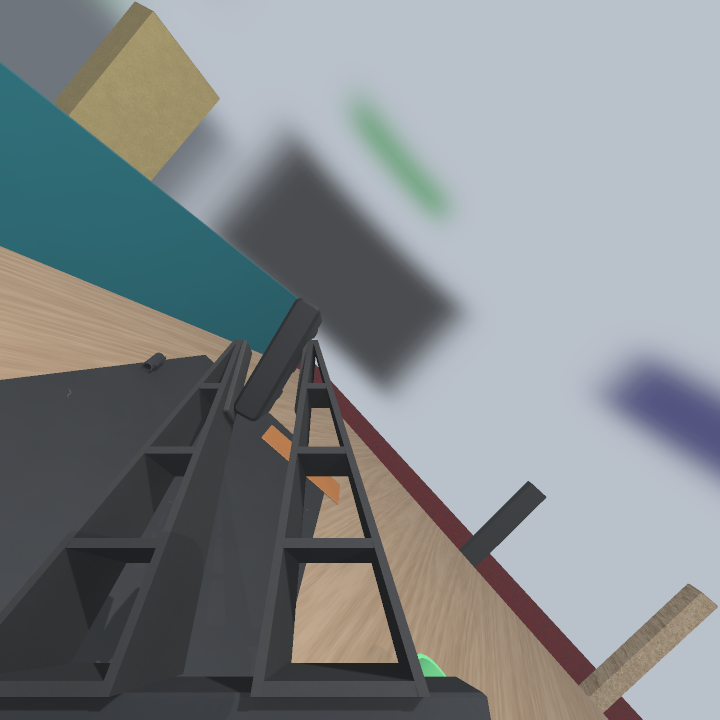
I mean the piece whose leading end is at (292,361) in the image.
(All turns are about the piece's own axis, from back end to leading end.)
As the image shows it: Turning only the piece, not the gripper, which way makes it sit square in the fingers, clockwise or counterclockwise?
counterclockwise
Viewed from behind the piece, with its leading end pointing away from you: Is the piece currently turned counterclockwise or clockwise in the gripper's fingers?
clockwise
